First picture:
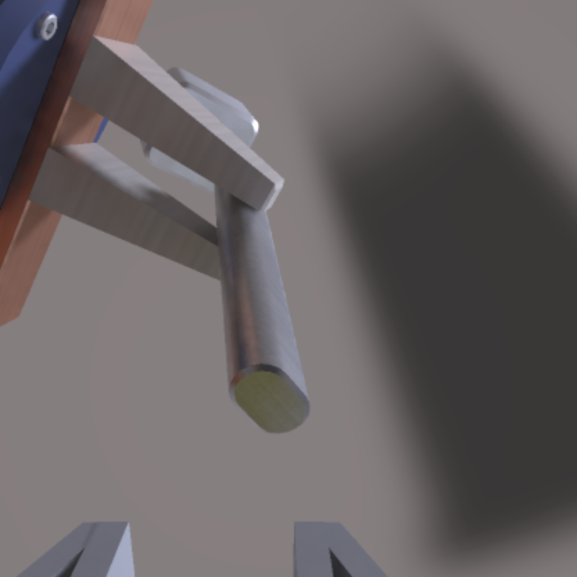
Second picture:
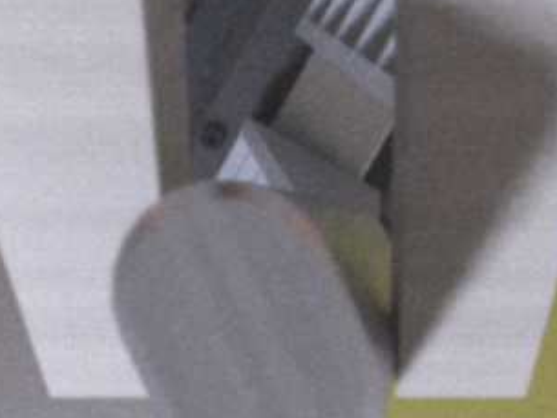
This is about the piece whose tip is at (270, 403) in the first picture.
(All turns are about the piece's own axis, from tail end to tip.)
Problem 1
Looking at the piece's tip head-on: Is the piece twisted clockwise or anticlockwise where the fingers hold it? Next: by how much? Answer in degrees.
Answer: clockwise, 24.5°
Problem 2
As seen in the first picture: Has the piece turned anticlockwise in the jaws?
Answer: no
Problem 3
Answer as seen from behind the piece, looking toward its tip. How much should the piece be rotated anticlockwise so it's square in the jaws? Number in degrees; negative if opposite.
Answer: -24.5
